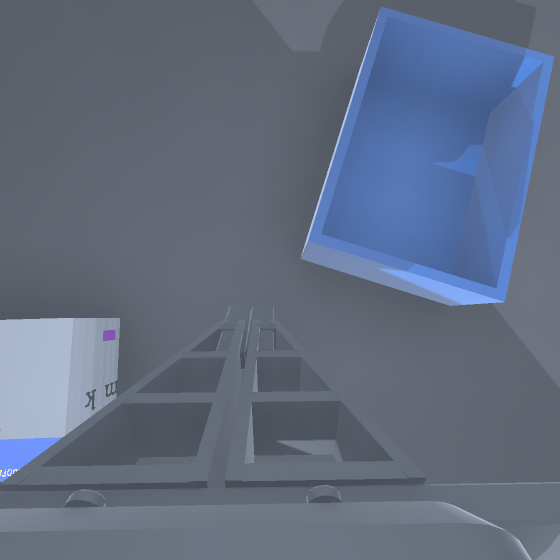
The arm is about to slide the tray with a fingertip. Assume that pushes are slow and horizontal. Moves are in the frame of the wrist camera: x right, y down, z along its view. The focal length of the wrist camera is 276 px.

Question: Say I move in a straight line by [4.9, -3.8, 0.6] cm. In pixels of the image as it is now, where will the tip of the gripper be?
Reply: [360, 228]

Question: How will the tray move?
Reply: It slides along with almost no turn.
